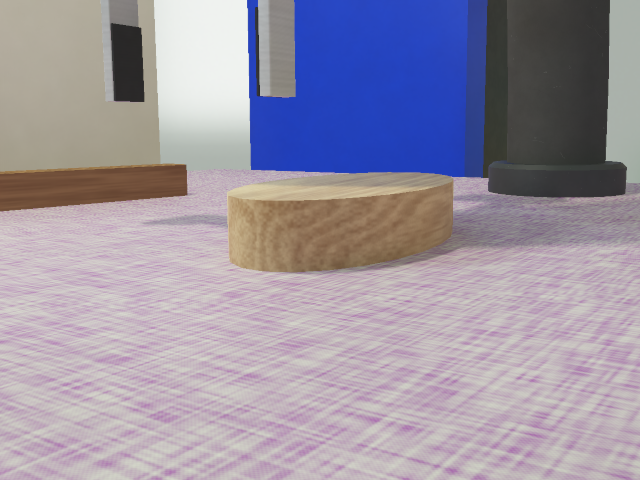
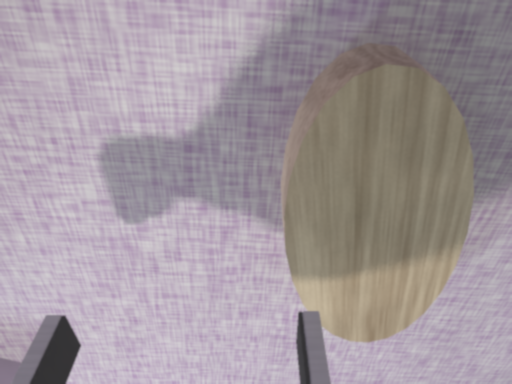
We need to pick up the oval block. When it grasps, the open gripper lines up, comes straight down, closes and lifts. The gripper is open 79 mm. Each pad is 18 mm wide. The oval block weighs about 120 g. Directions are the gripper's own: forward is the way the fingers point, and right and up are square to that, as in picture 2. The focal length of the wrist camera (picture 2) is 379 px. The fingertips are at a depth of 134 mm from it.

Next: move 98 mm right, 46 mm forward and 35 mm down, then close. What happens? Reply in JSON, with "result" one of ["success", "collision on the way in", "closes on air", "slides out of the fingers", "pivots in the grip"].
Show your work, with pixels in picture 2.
Open fingertips: [324, 286] and [481, 284]
Their height above the table: 12 mm
Way in: a finger hits the oval block at [328, 292].
Answer: {"result": "collision on the way in"}
